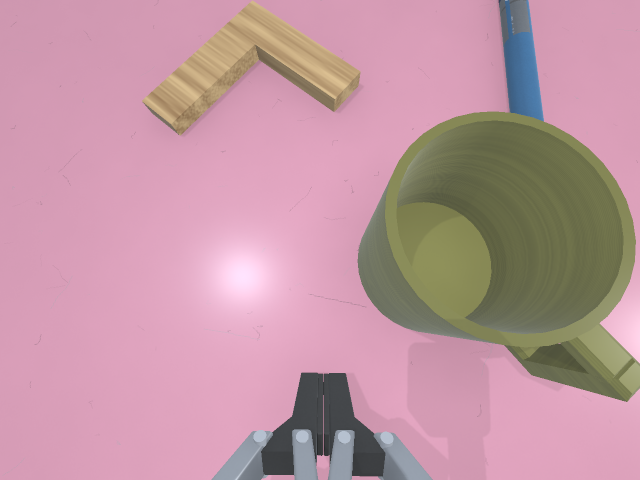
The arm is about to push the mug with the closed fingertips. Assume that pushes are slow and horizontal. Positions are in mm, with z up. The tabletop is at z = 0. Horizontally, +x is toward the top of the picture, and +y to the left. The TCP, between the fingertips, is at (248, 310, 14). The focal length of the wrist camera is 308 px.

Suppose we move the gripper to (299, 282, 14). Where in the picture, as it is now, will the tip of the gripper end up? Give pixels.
(378, 271)

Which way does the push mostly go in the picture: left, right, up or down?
up

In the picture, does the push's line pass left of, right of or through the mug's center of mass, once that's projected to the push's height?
Left of it

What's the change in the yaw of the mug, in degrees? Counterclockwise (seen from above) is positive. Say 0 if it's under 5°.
-13
